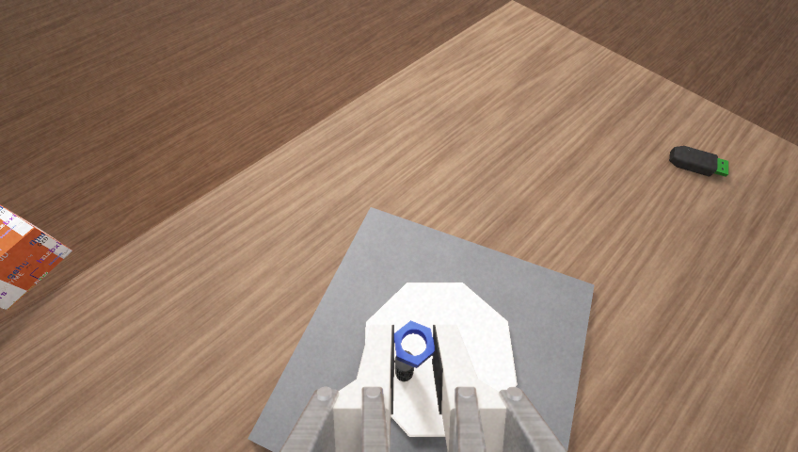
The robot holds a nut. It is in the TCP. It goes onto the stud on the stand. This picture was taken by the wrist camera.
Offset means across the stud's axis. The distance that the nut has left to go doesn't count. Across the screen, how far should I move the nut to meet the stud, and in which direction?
3.6 mm to the left
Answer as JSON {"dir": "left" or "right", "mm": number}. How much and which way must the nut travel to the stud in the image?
{"dir": "left", "mm": 3.6}
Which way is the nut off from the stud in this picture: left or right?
right
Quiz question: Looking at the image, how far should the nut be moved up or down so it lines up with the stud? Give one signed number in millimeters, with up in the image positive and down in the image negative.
-3.2 mm
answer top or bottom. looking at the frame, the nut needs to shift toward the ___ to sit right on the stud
bottom
